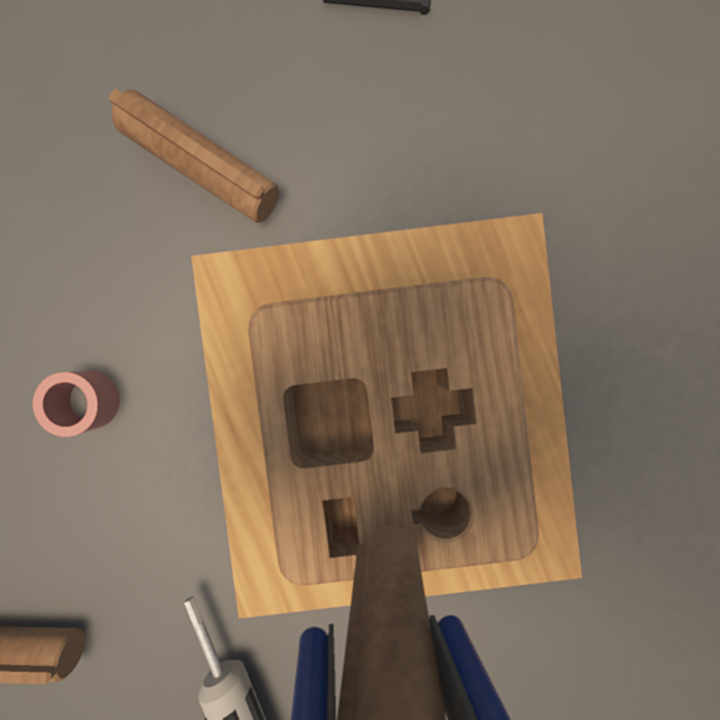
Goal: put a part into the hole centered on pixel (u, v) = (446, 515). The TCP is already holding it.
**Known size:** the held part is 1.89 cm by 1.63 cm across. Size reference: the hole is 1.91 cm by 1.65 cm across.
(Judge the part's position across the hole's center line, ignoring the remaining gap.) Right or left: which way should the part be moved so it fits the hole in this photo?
right

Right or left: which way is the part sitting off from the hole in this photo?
left

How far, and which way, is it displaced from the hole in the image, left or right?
20 mm left

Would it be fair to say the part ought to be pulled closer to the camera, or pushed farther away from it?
pulled

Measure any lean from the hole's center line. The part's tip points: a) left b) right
b

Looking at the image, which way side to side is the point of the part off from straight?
Right

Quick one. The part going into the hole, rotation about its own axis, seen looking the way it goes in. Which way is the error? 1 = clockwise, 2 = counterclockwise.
1

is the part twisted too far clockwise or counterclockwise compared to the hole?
clockwise
